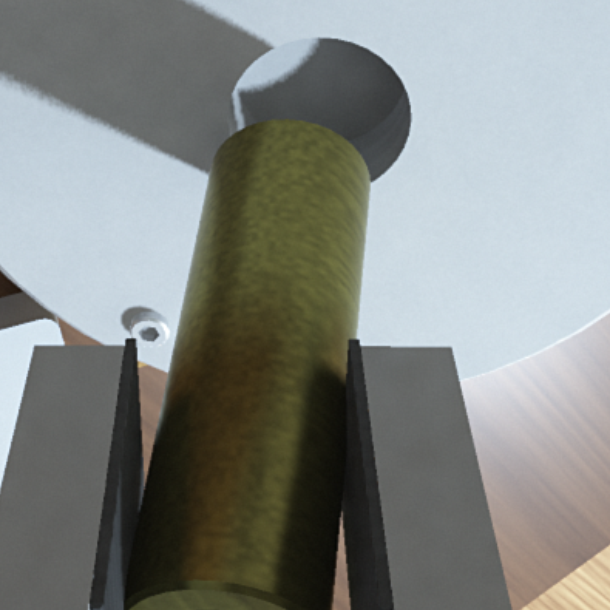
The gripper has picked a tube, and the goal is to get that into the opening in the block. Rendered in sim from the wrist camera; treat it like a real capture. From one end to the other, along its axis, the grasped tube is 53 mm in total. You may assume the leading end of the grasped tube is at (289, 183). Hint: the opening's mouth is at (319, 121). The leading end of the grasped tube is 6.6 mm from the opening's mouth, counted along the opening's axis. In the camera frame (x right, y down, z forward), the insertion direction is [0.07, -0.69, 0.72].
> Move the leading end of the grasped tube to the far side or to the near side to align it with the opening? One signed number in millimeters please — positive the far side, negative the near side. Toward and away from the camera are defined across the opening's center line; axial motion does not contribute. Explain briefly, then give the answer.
Tip at (289, 183), opening at (319, 121)
Gap along the axis ≈ 6.6 mm
Pushed straight in, it lands at (291, 148)
Its miss has a component of 27.7 px to the far side
Scale that way ≈ 8.13 px/mm
Offset = 27.7 / 8.13 = 3.4 mm
Final answer: -3.4

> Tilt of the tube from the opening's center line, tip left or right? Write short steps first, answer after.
Tip at (289, 183)
30 mm back along its center line: (255, 411)
If it were straight, that would be at (277, 381)
The difference has a component of 21.1 px left
At about 11.39 px/mm, that's 21.1 / 11.39 = 1.9 mm
Its tail end leans asin(1.9 / 30) = 4° that way, so its tip points right
Final answer: right

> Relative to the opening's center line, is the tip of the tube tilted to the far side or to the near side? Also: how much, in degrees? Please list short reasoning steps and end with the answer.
If it were straight, the tube would be seen about 34° from end-on
It's seen about 42° from end-on
Its tail end leans 42 - 34 = 8° to the far side, so its tip points to the near side
Final answer: near side, 8 degrees

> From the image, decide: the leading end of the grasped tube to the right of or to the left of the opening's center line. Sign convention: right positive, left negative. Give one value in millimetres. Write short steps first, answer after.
Tip at (289, 183), opening at (319, 121)
Gap along the axis ≈ 6.6 mm
Pushed straight in, it lands at (291, 148)
Its miss has a component of 26.0 px left
Scale that way ≈ 9.42 px/mm
Offset = 26.0 / 9.42 = 2.8 mm
Final answer: -2.8
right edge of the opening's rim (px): (410, 124)
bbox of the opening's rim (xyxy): [228, 37, 410, 196]
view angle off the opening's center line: 32 degrees
